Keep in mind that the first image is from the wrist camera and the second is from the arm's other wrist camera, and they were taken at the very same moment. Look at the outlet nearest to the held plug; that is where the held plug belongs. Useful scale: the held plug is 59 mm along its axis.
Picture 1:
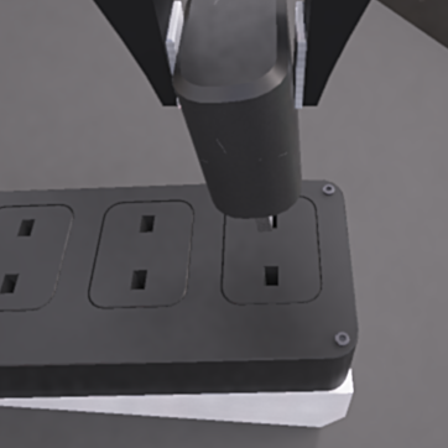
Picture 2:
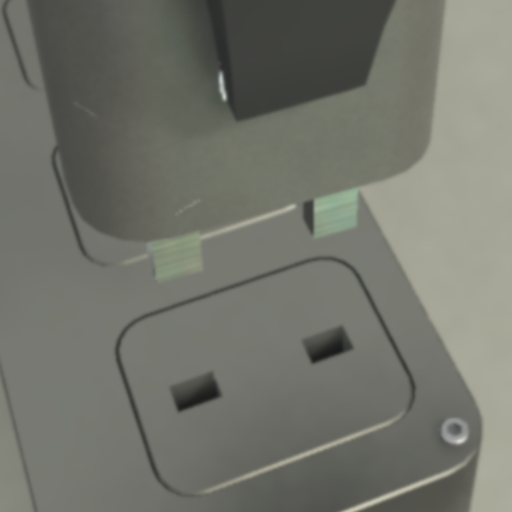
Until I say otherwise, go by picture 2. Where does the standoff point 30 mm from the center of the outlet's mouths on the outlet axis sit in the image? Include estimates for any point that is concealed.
x=246, y=253
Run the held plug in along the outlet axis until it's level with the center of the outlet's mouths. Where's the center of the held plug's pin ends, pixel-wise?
x=269, y=364
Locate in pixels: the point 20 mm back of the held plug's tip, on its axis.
x=249, y=137
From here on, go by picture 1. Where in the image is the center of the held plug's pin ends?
x=265, y=193
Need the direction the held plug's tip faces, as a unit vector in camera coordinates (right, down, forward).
[0.12, 0.63, 0.76]
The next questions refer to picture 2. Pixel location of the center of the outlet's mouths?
x=262, y=367
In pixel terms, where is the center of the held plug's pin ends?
x=254, y=246
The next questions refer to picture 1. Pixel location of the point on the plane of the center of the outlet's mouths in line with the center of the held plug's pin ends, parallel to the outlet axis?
x=270, y=243
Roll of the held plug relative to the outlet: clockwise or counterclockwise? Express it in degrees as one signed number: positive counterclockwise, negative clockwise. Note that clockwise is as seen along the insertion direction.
0
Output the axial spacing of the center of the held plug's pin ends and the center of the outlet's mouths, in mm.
31.0 mm
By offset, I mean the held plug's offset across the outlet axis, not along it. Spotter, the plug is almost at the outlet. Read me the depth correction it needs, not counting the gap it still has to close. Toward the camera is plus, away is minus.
+1.3 mm
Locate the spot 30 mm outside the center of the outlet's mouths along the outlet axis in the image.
x=265, y=198
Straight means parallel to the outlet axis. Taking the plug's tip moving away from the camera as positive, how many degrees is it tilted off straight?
-5°
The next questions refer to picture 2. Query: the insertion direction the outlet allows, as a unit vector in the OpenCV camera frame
[0.04, 0.63, 0.78]
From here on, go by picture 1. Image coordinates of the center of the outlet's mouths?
x=270, y=246
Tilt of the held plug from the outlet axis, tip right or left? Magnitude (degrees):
Right, 4°
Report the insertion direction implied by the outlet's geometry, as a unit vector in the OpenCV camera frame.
[0.05, 0.58, 0.82]
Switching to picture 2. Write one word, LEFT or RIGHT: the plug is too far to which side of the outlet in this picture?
RIGHT
